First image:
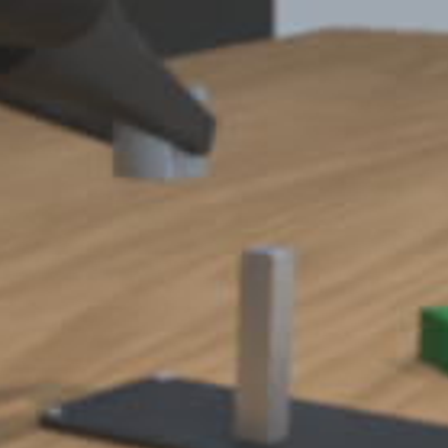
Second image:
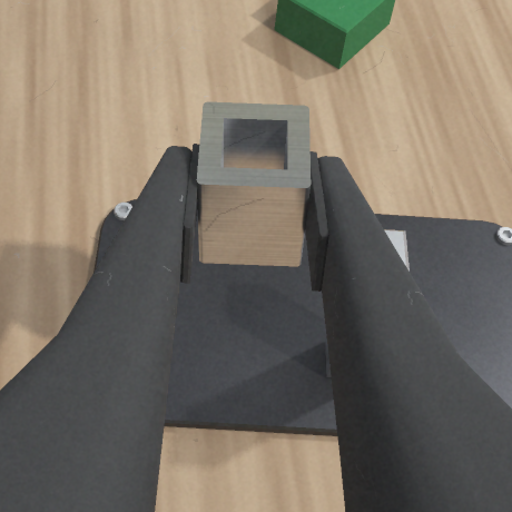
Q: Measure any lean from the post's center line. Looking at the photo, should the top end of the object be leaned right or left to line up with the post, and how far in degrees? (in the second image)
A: Right, 3°

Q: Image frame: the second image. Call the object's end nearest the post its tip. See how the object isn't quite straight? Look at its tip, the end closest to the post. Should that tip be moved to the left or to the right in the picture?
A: Left

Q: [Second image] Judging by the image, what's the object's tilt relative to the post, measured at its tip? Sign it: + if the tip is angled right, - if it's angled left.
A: 3°

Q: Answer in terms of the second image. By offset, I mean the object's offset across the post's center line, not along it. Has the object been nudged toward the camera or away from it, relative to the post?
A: Toward it

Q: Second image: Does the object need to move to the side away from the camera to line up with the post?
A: Yes

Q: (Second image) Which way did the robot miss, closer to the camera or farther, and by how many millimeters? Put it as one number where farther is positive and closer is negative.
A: -13.5 mm

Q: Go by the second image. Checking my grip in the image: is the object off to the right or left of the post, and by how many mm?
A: Left, 24.9 mm

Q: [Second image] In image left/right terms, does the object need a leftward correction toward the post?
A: No

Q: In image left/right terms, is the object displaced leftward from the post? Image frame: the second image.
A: Yes
